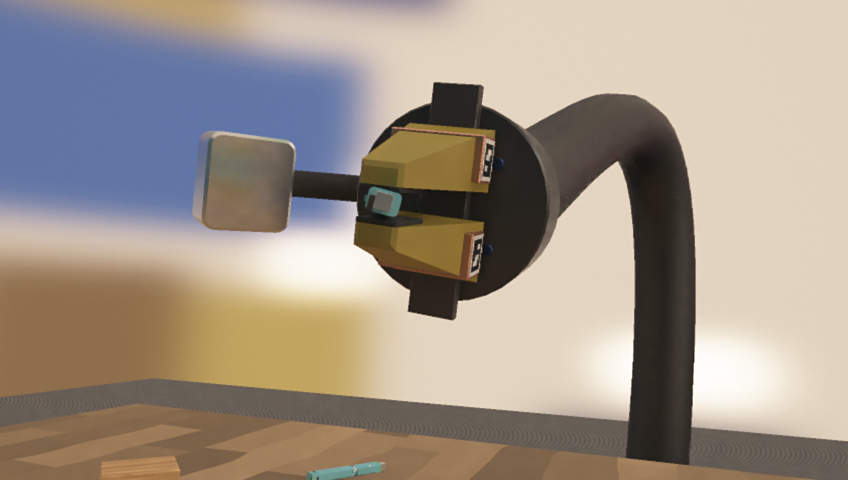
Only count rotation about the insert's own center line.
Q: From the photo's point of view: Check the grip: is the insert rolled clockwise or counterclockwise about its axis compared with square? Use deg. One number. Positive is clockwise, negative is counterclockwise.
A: 9.0
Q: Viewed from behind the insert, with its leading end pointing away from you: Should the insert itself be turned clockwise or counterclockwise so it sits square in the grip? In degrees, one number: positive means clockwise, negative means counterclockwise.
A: 9.0
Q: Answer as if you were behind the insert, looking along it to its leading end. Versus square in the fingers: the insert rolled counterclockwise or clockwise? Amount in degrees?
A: Counterclockwise, 9.0°
